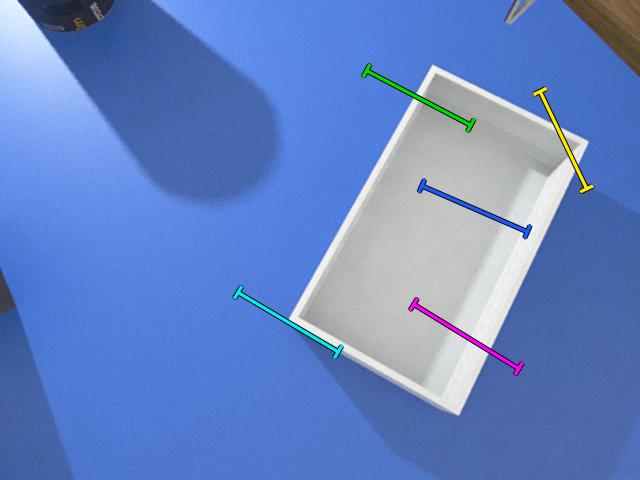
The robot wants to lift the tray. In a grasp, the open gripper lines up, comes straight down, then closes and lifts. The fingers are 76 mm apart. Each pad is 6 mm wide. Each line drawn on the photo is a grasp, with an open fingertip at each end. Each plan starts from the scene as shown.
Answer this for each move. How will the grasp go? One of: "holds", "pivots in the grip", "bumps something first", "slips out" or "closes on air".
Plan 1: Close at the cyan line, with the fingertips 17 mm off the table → bumps something first
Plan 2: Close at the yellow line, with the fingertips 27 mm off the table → slips out
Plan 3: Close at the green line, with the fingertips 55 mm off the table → closes on air
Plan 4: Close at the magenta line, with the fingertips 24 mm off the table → holds
